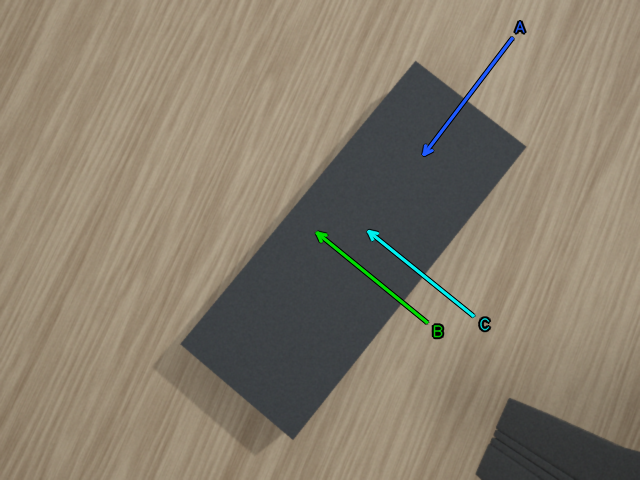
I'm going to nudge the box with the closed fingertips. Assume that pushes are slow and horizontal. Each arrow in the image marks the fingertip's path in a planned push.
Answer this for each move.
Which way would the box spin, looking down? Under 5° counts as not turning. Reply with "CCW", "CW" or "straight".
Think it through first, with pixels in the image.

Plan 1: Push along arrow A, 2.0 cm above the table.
Center of mass: [354, 245]
Path: [512, 38] to [424, 154]
The line of the push goes through the center of mass.
That leaves almost no lever to turn it.
Answer: straight
